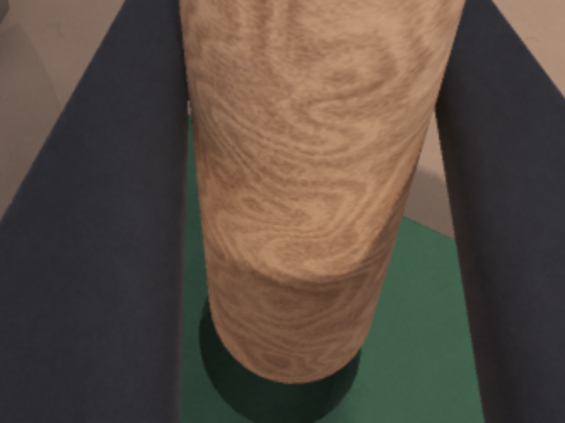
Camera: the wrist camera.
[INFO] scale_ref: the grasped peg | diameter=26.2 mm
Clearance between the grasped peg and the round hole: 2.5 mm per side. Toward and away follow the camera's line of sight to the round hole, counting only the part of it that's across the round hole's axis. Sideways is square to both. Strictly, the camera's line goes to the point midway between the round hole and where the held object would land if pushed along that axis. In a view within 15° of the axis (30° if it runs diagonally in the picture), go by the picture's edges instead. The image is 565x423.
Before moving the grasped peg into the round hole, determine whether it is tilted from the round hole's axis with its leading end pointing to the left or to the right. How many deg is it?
Right, 8.6°

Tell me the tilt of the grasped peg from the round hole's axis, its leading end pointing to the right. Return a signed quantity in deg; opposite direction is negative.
8.6

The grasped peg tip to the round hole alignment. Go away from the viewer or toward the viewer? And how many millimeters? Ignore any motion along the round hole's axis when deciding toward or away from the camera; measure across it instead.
Away, 3.1 mm

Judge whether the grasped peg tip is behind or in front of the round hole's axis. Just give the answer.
In front

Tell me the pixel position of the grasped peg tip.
[291, 293]

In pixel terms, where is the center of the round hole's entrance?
[280, 334]

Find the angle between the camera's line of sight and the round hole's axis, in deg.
15.8°

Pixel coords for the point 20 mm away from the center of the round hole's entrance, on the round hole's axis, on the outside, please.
[298, 306]

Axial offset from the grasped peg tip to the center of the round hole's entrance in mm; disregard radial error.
32.7 mm

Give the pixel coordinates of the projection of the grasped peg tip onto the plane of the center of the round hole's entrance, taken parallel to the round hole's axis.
[262, 342]

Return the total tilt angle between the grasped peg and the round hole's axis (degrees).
8.6°
